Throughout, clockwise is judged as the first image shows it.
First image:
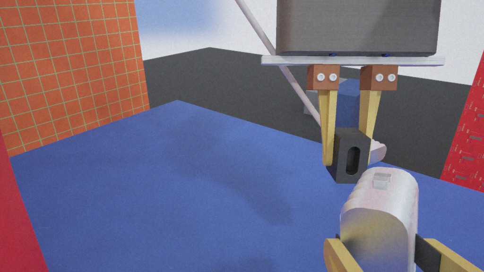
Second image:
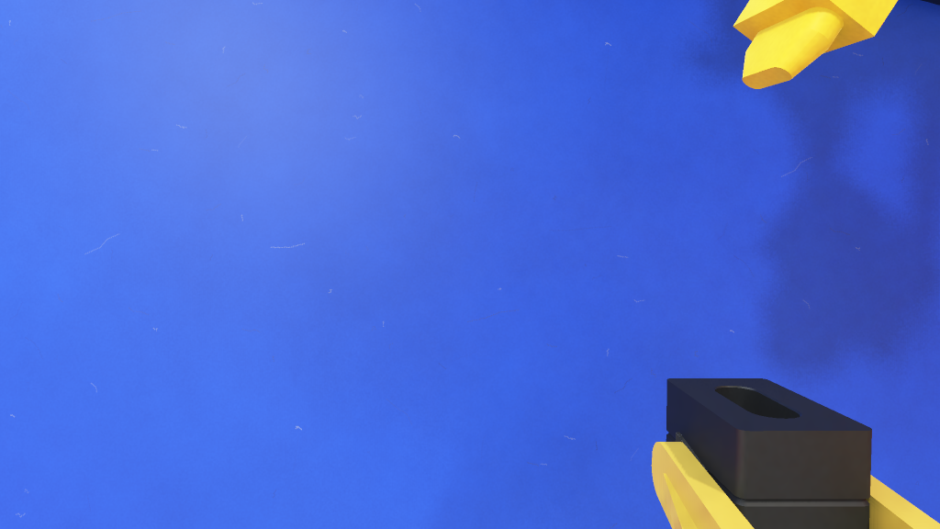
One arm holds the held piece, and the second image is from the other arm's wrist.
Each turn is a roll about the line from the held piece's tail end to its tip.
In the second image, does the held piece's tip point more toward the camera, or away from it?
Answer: Toward

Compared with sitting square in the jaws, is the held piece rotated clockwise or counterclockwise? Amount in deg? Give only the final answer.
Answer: Counterclockwise, 7°

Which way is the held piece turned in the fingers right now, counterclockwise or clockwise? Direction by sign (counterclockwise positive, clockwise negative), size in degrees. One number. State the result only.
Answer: 7

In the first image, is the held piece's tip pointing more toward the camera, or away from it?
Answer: Away
